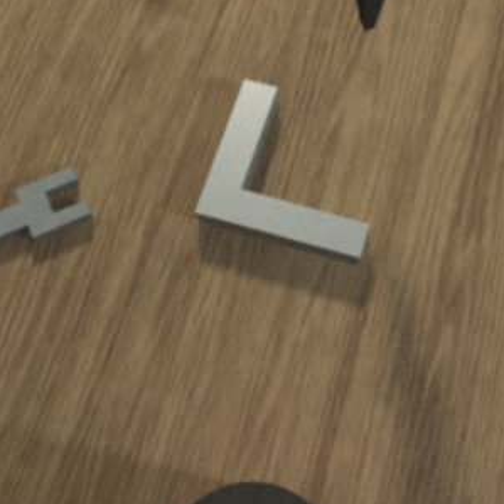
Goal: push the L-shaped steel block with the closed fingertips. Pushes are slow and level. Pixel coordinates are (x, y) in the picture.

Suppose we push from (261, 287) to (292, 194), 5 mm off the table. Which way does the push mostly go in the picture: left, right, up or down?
up

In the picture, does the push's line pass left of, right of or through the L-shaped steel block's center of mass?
Right of it

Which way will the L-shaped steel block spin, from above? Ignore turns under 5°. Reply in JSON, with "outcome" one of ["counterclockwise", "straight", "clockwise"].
{"outcome": "counterclockwise"}
